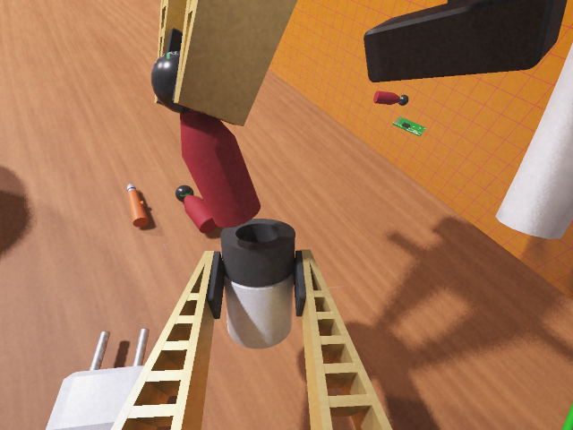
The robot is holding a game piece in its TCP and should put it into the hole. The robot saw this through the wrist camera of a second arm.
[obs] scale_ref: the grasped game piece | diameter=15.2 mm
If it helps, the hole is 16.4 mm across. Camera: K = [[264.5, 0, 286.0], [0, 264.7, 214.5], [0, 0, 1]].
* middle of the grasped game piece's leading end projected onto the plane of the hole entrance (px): [239, 244]
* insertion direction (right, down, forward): [-0.02, 0.93, 0.36]

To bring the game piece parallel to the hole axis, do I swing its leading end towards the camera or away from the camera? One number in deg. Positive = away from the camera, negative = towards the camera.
-8

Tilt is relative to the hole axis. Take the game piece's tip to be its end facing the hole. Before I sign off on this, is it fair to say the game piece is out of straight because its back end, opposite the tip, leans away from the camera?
No
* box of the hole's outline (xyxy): [235, 223, 280, 242]

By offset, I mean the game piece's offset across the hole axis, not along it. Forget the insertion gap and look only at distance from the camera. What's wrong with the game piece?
Too close to the camera.

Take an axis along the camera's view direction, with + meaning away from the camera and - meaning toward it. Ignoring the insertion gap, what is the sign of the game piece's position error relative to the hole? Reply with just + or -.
-
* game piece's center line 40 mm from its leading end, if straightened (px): [231, 70]

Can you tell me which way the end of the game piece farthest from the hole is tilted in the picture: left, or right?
Left

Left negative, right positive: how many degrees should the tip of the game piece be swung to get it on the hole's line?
-18°
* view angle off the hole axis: 65°
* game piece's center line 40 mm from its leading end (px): [178, 75]
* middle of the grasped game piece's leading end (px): [238, 214]
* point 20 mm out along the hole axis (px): [257, 178]
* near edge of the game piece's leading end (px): [238, 225]
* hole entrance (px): [258, 232]
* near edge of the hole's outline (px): [259, 242]
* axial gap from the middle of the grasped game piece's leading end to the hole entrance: 11 mm
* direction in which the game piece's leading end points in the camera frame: [0.26, 0.82, 0.51]
